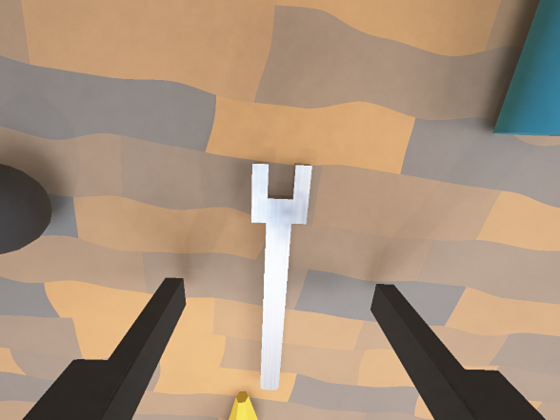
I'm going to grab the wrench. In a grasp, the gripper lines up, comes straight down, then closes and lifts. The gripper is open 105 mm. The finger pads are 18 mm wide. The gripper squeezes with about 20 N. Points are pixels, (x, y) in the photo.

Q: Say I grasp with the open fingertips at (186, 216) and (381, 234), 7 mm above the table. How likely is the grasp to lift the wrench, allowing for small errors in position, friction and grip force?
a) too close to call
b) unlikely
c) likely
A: a
